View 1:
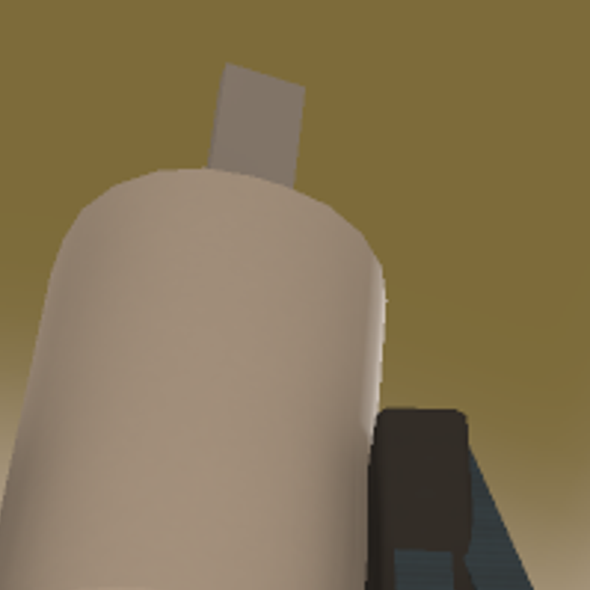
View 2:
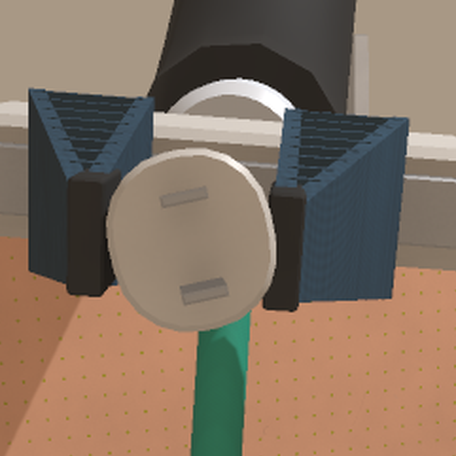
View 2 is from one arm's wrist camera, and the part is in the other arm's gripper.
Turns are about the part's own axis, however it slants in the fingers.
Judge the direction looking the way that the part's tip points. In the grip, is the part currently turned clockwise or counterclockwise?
clockwise
